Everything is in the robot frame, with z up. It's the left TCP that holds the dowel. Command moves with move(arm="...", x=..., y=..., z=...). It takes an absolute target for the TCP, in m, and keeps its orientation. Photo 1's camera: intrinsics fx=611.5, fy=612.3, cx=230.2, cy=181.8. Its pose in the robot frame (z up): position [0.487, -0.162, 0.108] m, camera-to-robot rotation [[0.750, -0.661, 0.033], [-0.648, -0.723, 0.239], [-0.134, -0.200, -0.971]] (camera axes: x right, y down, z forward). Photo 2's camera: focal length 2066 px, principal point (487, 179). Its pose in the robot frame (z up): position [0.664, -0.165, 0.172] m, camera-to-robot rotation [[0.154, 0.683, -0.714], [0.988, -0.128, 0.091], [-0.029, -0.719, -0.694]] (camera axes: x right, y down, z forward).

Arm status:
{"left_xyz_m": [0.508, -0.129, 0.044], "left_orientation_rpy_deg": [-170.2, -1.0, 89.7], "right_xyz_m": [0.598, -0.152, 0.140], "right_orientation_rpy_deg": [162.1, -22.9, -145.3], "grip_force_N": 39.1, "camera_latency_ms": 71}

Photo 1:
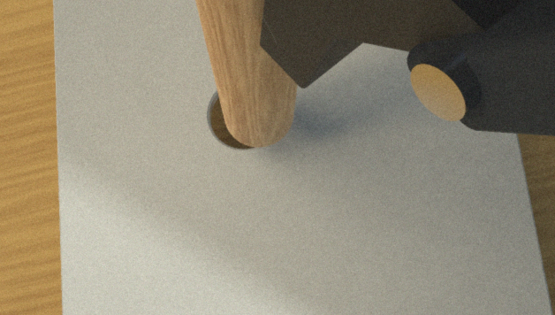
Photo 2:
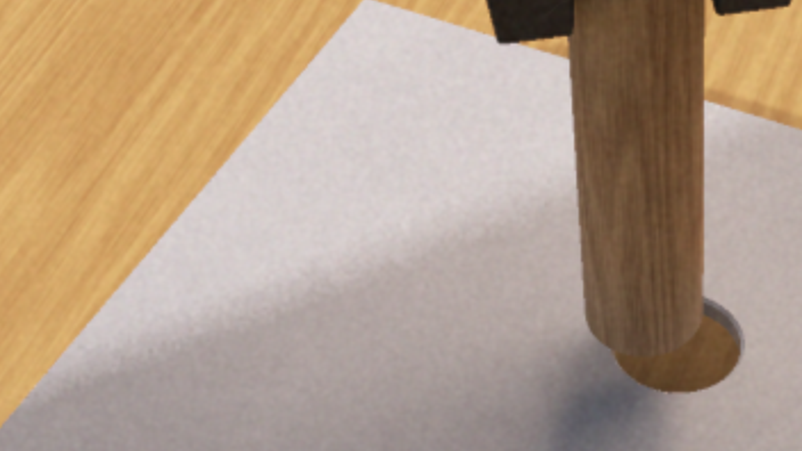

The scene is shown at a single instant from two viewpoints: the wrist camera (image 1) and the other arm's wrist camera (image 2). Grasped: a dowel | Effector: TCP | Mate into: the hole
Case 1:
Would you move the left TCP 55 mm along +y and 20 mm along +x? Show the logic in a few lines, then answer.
Now at [0.508, -0.129, 0.044]
Move by [0.020, 0.055, 0.000]
x: 0.508 + 0.020 = 0.528
y: -0.129 + 0.055 = -0.074
z: 0.044 + 0.000 = 0.044
Answer: move(arm="left", x=0.528, y=-0.074, z=0.044)
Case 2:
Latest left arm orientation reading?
[-170.2, -1.0, 89.7]
